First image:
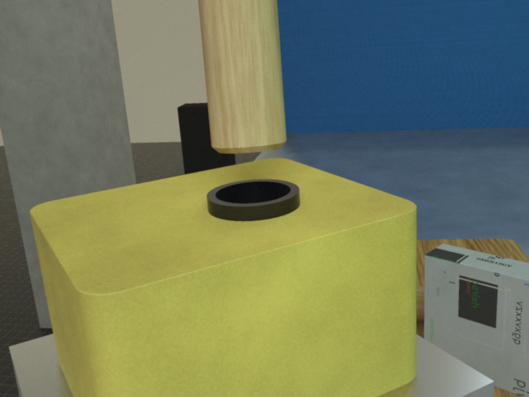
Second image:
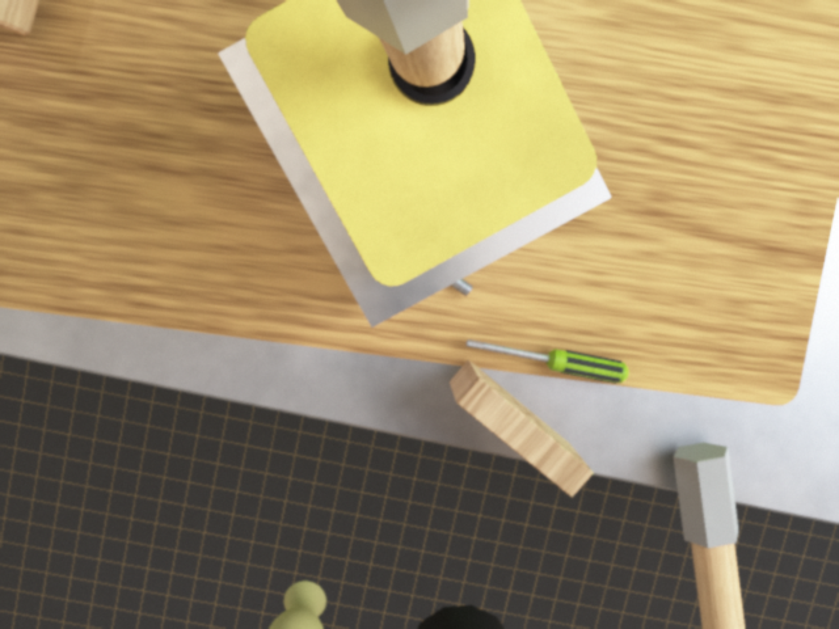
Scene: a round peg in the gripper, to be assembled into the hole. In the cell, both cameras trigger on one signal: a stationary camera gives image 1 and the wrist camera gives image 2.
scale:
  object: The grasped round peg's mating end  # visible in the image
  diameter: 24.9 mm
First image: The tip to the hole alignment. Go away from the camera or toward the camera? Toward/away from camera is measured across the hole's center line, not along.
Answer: Toward

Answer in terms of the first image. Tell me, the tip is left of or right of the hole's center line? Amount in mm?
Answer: 0.0 mm

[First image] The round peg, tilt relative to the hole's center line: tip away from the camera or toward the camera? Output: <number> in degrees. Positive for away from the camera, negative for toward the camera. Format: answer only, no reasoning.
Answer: -6

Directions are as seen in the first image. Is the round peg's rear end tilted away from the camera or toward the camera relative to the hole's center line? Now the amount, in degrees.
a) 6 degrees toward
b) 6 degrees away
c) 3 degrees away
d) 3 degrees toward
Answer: b

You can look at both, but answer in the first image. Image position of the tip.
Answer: (249, 149)

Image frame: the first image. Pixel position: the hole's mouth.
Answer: (253, 191)

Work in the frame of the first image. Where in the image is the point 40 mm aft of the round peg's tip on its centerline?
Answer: (239, 25)

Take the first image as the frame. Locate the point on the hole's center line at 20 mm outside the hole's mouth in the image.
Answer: (248, 133)

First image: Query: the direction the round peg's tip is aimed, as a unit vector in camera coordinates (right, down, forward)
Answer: [0.07, 0.98, 0.18]

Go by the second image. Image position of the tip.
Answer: (426, 49)

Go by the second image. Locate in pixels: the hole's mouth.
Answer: (432, 58)

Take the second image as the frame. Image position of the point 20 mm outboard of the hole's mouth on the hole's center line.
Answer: (435, 44)

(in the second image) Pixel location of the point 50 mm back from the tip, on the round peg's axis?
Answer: (413, 3)

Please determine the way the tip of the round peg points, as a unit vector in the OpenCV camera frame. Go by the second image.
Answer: [0.08, -0.14, 0.99]

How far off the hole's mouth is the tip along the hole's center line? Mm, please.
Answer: 14.1 mm

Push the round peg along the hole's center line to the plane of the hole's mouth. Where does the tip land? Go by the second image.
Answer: (425, 58)

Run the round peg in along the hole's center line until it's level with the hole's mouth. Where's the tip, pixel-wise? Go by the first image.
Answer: (252, 189)
